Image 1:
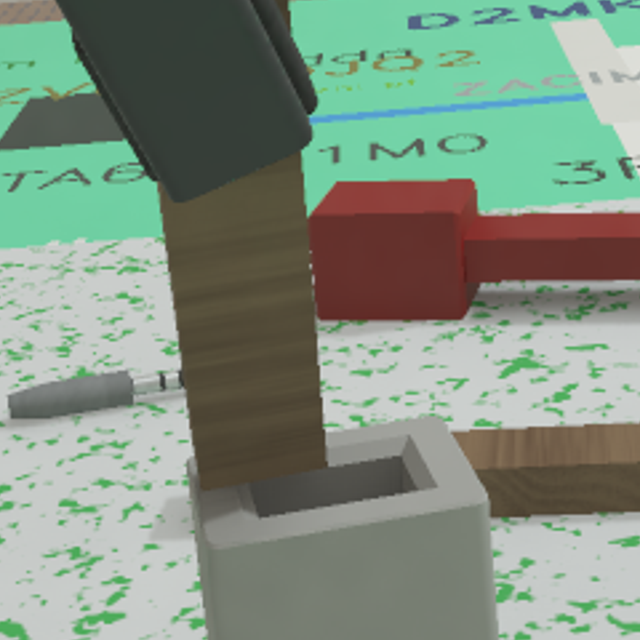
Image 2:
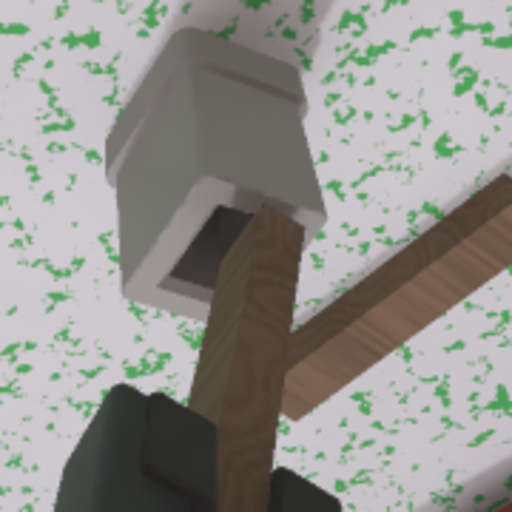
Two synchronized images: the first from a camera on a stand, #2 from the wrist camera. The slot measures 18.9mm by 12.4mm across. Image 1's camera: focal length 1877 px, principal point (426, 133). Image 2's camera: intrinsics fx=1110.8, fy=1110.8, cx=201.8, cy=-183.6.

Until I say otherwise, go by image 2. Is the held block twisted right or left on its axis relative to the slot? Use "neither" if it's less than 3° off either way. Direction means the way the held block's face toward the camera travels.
neither
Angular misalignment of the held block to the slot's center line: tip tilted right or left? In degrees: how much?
right, 14°
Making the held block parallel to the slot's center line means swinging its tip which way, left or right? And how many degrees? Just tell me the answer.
left, 14°
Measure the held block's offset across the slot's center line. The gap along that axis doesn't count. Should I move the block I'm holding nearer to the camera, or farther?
I should move it farther.
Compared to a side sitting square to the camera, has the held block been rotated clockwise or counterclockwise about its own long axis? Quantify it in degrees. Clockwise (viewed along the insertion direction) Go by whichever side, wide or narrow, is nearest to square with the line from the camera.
clockwise, 21°
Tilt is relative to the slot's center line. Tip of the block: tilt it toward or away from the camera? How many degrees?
Toward, 13°
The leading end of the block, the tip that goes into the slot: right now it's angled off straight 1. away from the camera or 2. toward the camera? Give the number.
1
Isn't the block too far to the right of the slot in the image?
Yes
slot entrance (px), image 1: (331, 475)
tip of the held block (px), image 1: (259, 456)
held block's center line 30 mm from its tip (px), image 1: (237, 254)
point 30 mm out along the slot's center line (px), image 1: (307, 233)
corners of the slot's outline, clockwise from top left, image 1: (245, 467), (399, 442), (420, 484), (258, 511)
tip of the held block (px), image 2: (263, 243)
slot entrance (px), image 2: (224, 257)
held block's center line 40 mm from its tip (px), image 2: (228, 423)
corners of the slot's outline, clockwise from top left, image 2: (219, 211), (280, 231), (228, 302), (168, 283)
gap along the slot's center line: 2.5 mm
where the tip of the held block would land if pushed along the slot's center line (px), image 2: (260, 232)
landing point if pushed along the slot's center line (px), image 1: (261, 476)
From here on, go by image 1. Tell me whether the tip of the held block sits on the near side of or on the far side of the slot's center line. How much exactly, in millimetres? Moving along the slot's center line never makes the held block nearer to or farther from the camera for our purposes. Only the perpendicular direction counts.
far side, 2.2 mm
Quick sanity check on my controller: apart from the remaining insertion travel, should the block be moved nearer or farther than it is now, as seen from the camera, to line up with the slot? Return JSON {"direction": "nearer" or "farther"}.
{"direction": "nearer"}
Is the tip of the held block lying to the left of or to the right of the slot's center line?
left
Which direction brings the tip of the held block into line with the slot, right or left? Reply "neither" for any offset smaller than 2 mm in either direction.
right
